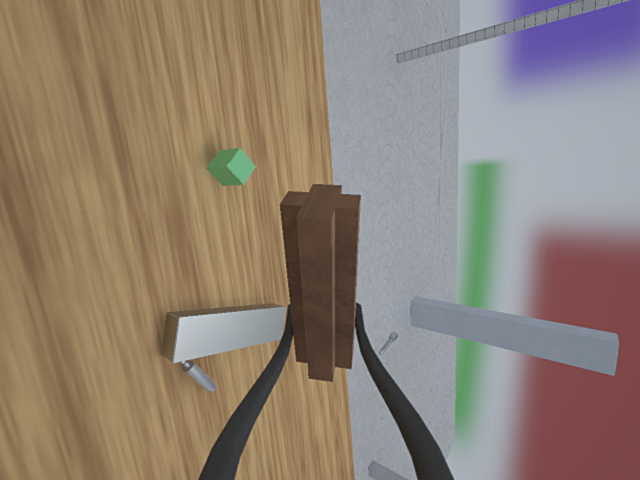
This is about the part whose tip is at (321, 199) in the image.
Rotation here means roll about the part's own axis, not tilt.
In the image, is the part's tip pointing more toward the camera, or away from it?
Toward
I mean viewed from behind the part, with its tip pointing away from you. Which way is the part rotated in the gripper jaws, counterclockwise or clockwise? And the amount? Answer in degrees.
Counterclockwise, 10°
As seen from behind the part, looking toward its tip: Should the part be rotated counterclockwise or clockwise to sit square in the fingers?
Clockwise
